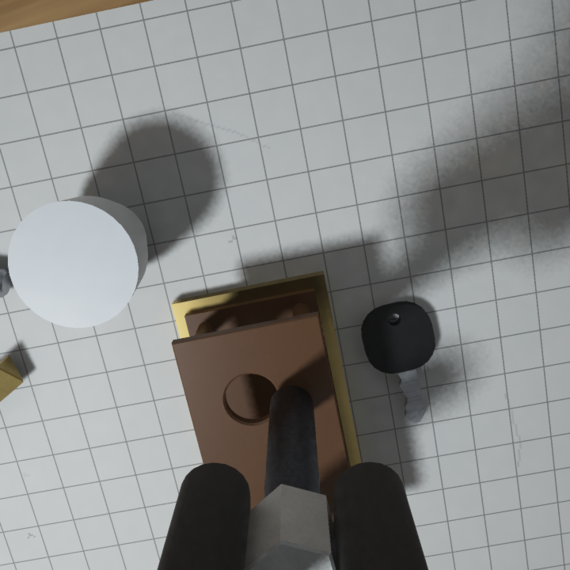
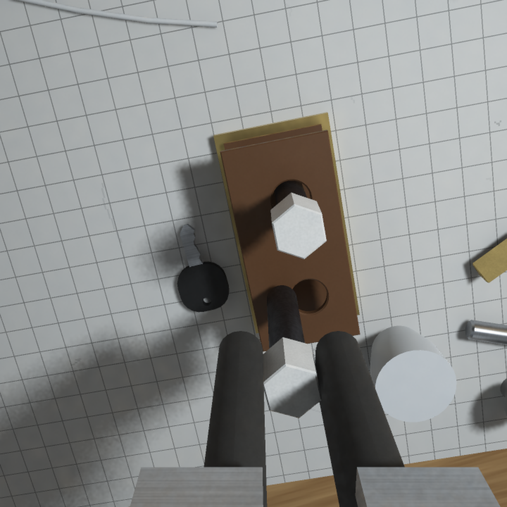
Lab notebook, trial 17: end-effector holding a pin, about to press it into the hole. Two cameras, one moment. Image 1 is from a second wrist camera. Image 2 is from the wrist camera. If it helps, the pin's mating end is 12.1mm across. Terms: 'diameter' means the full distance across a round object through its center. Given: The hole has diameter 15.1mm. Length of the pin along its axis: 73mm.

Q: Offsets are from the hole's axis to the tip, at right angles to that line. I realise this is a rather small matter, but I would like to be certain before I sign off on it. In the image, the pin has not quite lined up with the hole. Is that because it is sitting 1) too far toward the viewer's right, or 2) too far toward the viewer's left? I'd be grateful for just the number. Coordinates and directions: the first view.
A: 1
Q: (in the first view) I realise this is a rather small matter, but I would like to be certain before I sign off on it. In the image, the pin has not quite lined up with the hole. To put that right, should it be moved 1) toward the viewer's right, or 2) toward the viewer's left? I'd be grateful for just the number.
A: 2
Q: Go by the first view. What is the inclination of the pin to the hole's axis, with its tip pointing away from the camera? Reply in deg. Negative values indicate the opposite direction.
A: 0
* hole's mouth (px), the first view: (251, 399)
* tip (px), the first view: (291, 405)
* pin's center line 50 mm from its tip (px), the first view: (292, 508)
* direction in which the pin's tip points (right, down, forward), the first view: [0.00, -0.26, 0.96]
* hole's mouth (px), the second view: (309, 297)
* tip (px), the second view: (281, 299)
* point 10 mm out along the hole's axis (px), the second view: (311, 306)
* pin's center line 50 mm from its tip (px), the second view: (288, 355)
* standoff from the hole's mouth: 3.4 mm
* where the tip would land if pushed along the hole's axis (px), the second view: (281, 296)
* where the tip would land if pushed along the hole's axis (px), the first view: (291, 400)
